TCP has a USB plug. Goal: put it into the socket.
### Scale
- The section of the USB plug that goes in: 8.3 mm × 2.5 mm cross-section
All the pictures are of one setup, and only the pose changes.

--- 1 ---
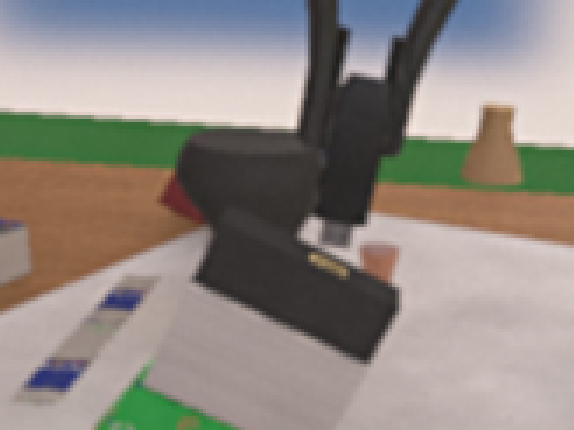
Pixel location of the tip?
(334, 246)
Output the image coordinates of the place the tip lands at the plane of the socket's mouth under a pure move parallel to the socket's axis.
(324, 264)

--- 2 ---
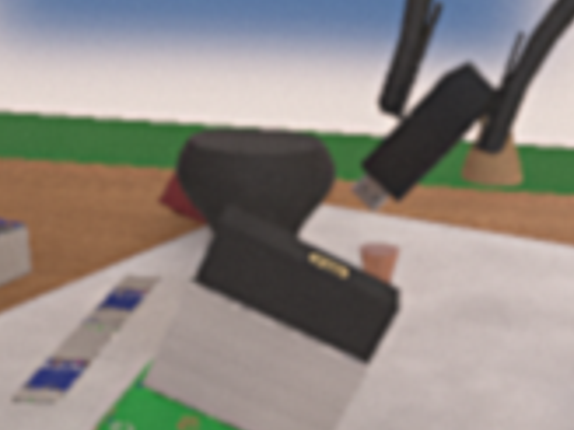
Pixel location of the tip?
(362, 201)
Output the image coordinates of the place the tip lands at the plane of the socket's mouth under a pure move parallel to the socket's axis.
(329, 263)
